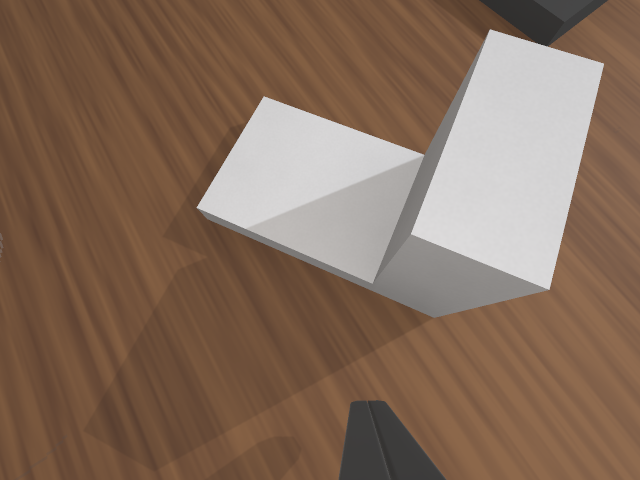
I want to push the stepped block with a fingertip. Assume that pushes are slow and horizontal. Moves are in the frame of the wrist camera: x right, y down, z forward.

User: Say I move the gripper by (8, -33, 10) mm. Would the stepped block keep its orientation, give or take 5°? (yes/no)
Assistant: yes
